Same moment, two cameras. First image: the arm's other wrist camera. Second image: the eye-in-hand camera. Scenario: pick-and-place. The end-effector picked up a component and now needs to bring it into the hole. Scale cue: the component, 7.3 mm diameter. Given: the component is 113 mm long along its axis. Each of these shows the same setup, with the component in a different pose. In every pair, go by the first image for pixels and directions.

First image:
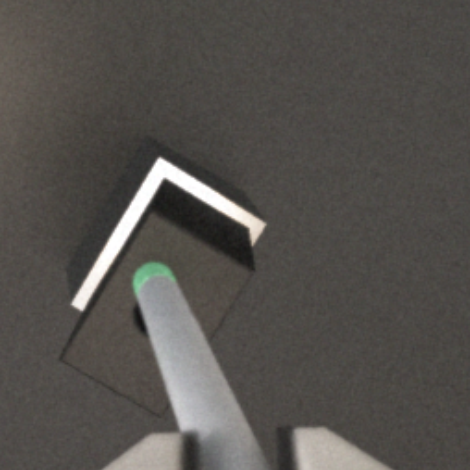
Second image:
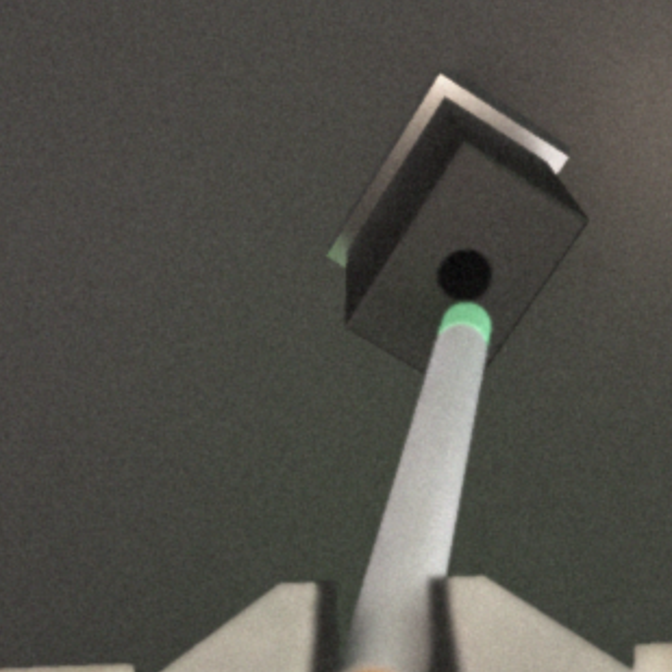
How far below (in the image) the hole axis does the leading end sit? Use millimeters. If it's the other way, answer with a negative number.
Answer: -7

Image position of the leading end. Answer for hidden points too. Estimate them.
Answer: (153, 281)

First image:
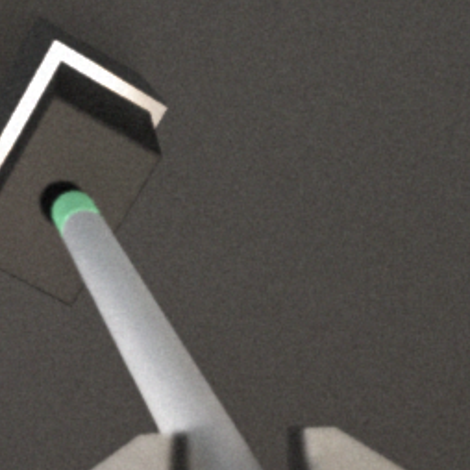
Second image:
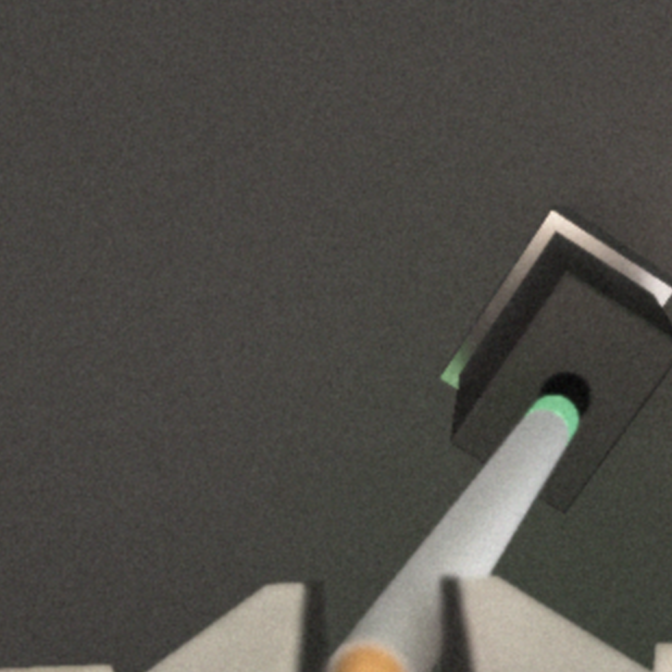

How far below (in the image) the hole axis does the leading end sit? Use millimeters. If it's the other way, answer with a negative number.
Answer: -1

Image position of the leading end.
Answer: (72, 210)

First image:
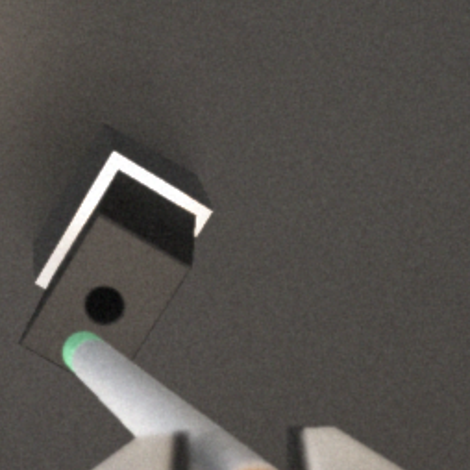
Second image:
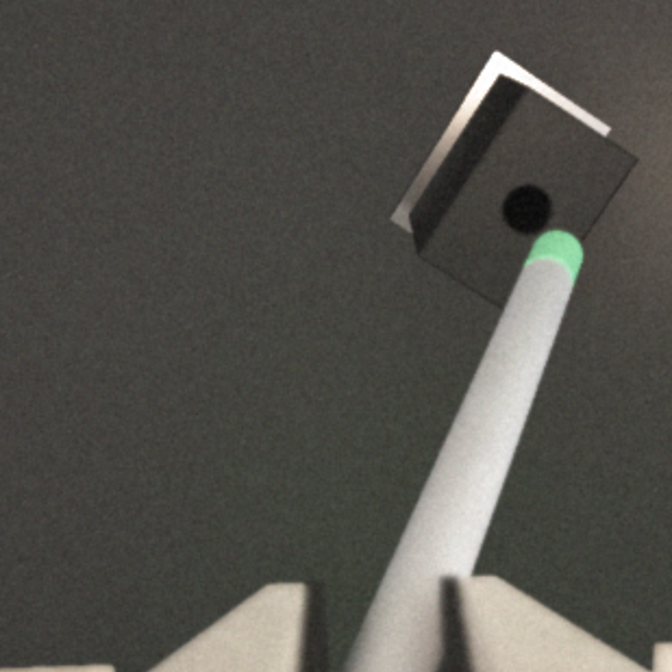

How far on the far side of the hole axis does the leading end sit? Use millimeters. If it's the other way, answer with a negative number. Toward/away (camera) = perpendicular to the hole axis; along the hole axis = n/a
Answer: -1

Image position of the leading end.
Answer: (82, 351)
